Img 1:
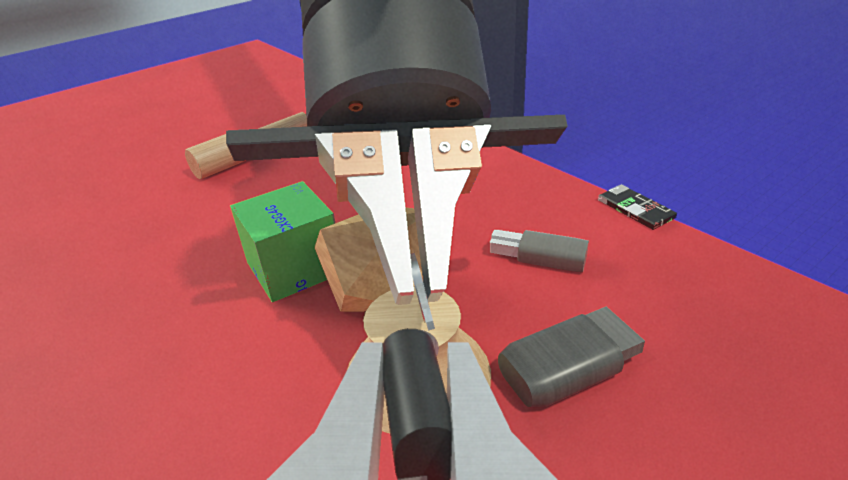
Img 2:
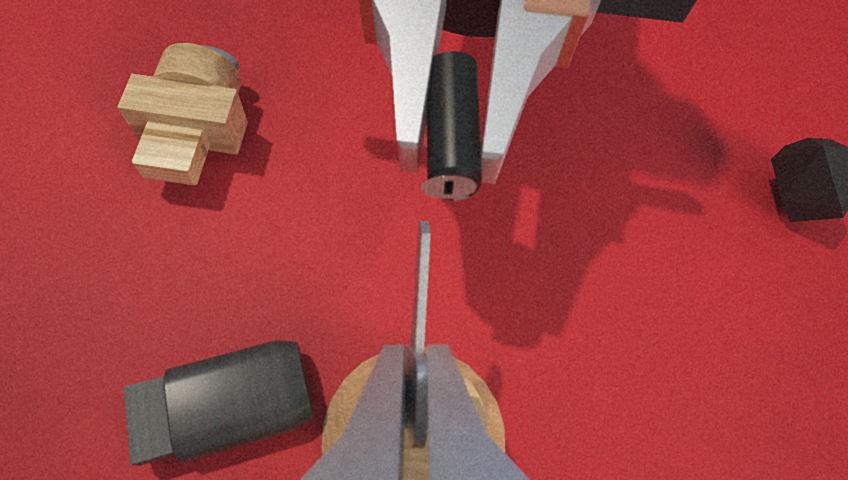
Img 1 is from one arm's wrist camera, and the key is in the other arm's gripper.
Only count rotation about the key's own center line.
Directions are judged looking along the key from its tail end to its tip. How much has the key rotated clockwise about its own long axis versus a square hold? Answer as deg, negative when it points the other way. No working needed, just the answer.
+11

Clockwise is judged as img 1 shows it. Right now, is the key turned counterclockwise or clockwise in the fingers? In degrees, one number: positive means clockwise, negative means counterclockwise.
-11
